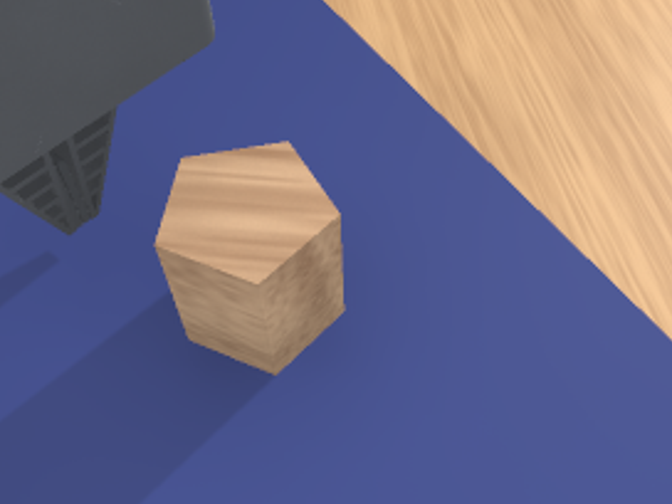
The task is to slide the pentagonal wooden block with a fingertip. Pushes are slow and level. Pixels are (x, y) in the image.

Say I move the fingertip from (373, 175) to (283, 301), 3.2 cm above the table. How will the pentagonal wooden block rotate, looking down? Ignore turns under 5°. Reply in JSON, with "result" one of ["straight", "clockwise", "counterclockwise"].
{"result": "clockwise"}
